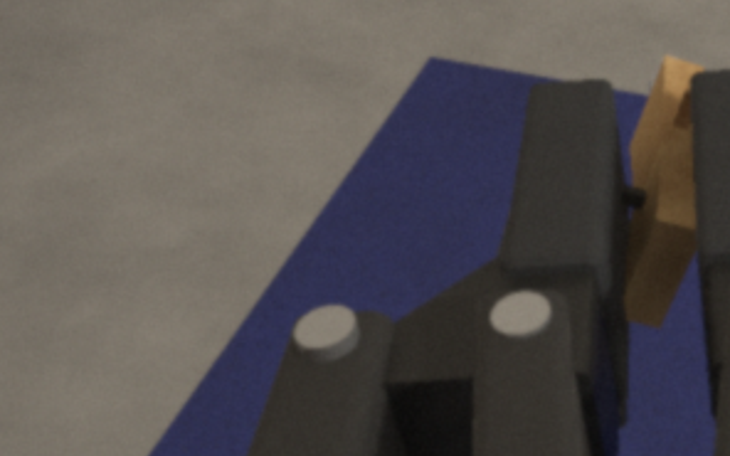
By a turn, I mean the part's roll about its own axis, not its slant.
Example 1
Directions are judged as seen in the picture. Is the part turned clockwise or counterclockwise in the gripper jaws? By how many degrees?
23 degrees clockwise
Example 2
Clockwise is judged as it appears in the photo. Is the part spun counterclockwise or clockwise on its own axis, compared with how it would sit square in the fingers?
clockwise
